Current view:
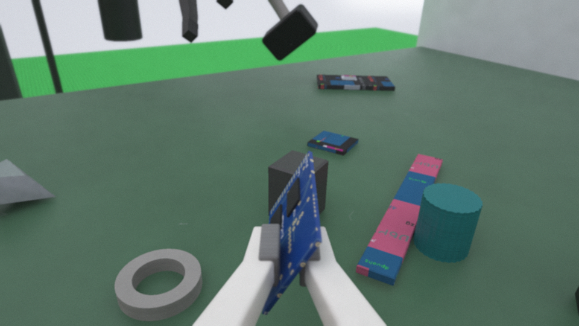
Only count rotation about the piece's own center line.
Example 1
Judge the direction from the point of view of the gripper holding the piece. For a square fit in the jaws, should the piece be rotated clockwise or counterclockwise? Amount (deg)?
Counterclockwise, 28°
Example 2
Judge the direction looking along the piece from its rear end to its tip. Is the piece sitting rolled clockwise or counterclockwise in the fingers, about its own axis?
Clockwise
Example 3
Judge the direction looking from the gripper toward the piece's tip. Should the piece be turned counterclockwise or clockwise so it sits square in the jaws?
Counterclockwise
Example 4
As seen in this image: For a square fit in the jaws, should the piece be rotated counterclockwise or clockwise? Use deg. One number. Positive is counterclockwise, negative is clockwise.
28
